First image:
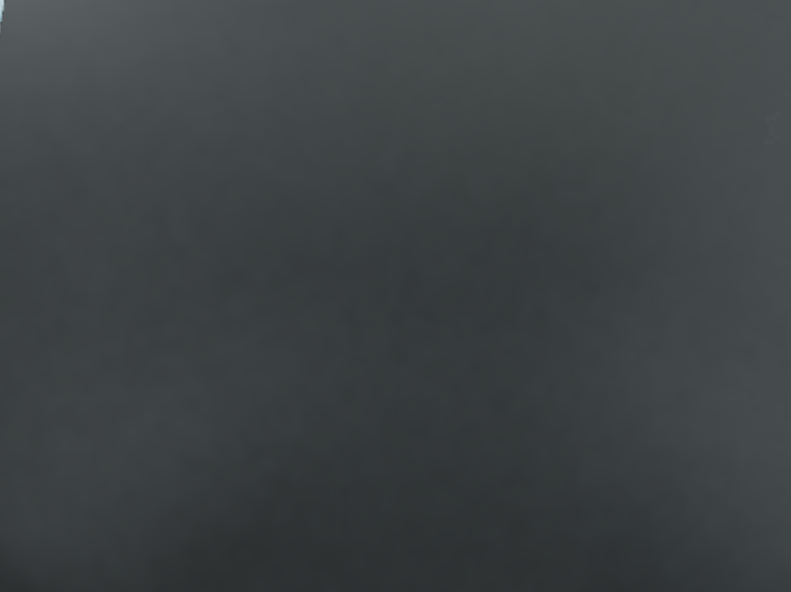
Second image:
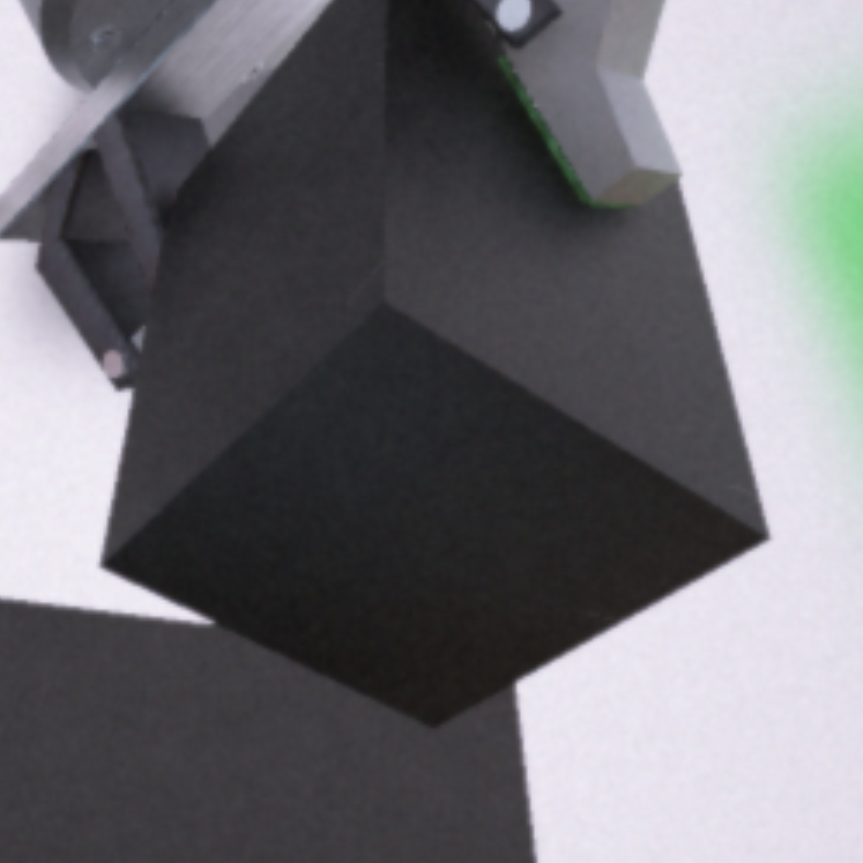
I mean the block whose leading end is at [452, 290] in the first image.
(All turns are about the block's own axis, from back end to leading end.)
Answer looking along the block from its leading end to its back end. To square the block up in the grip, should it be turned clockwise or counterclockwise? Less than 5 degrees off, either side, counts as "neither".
clockwise
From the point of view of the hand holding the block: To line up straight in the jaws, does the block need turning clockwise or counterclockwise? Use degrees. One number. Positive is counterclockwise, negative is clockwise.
6.0
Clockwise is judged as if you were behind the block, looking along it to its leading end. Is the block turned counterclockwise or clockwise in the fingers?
clockwise
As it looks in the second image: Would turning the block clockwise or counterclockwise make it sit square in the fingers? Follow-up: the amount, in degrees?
6.0 degrees clockwise
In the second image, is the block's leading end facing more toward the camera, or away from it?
toward
